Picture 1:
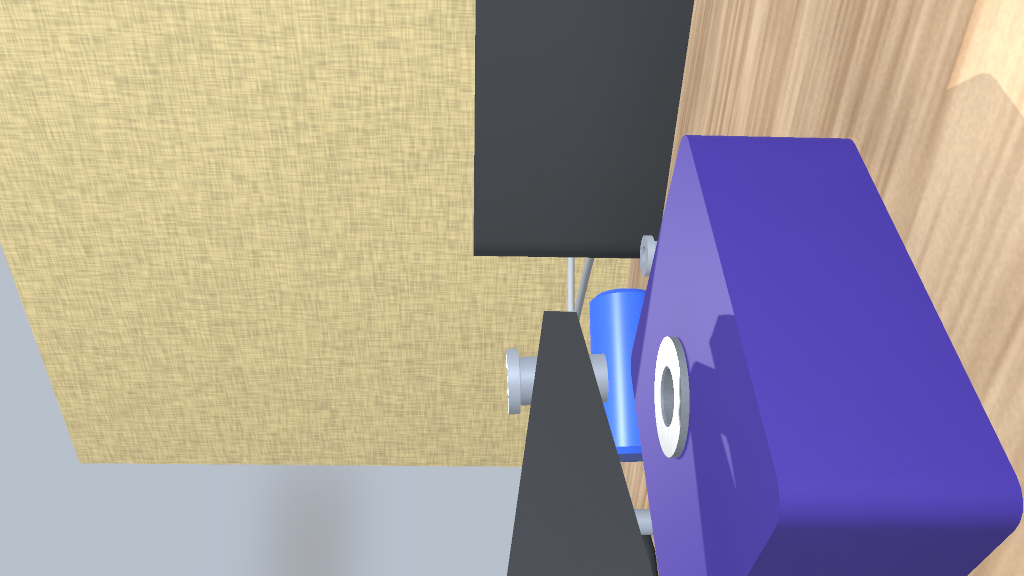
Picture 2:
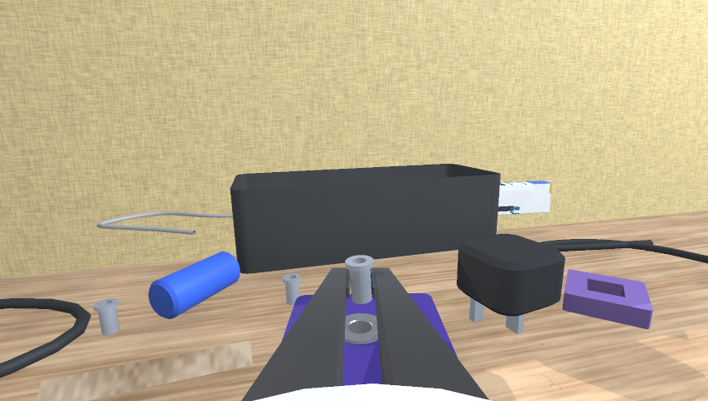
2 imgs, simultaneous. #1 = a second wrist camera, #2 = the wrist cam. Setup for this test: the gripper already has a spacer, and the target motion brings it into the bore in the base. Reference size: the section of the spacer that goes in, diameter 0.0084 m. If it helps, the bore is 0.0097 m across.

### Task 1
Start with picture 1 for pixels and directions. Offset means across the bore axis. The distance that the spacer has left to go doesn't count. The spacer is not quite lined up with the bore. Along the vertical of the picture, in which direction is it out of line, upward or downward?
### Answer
Upward
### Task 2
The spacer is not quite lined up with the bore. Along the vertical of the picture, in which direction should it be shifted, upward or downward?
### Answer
Downward
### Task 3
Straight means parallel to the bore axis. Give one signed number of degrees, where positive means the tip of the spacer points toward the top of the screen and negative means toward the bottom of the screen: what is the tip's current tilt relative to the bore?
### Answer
2.9
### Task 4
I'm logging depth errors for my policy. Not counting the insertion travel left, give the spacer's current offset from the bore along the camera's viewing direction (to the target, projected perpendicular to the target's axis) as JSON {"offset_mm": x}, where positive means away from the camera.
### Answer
{"offset_mm": 1.2}
